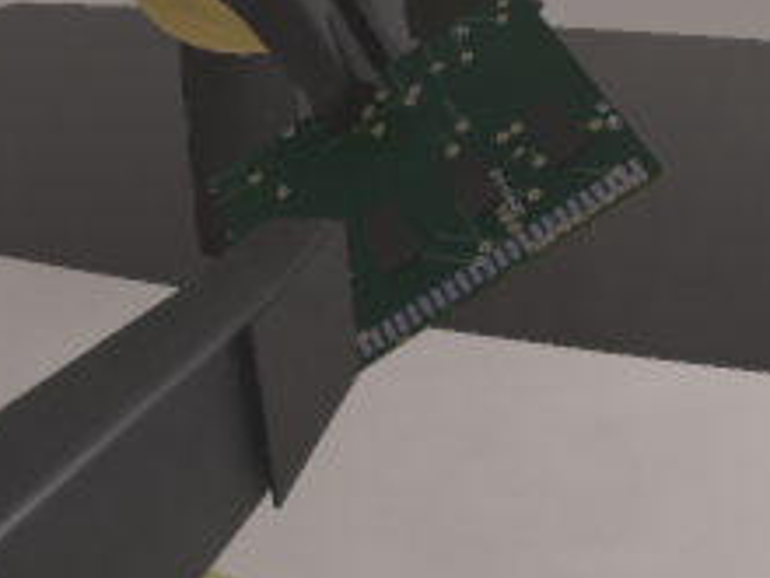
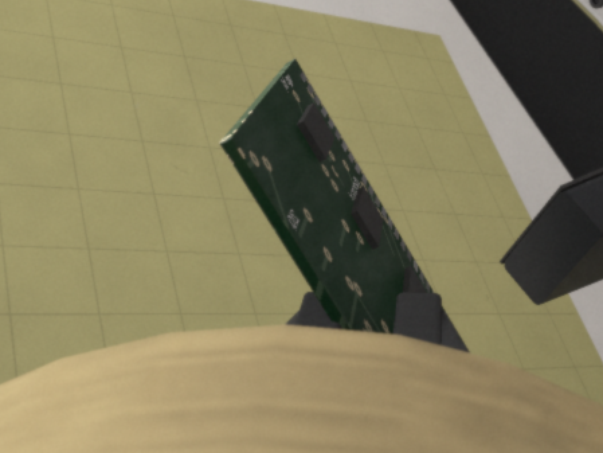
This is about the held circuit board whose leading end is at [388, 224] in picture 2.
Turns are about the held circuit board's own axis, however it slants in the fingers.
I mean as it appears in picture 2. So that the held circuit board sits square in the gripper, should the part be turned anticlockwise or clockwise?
Clockwise
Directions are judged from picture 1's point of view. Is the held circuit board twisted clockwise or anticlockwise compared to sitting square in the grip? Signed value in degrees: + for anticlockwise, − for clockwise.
-29.6
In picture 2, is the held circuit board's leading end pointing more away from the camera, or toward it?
Away
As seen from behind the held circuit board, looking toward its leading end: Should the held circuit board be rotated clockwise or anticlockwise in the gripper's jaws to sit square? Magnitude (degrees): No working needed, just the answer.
Clockwise, 29.6°
